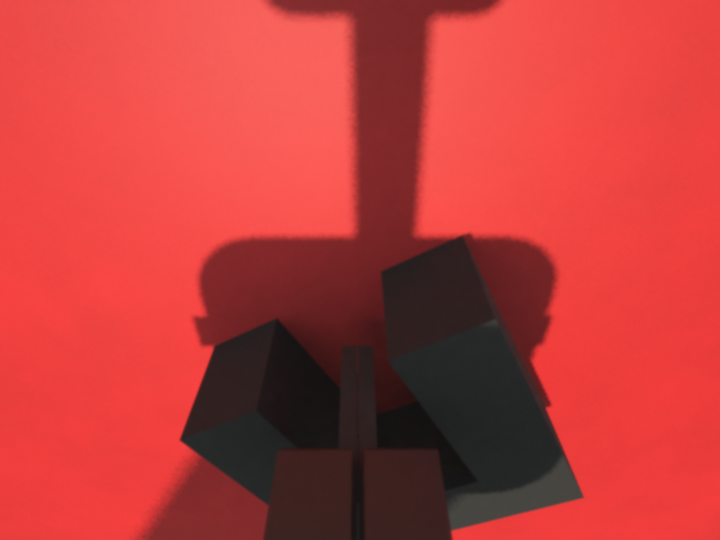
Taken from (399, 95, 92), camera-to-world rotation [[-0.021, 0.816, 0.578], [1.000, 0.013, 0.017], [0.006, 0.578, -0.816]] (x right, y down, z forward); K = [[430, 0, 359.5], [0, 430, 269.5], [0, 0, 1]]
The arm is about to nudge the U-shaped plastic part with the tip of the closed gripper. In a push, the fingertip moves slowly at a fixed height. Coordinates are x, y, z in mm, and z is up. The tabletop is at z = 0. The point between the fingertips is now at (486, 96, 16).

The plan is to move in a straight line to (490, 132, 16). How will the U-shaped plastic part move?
It slides, and turns clockwise by about 25° (seen from above).

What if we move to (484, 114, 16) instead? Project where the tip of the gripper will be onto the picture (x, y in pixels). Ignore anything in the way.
(427, 369)

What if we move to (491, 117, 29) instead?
(439, 429)

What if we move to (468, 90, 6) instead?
(333, 296)
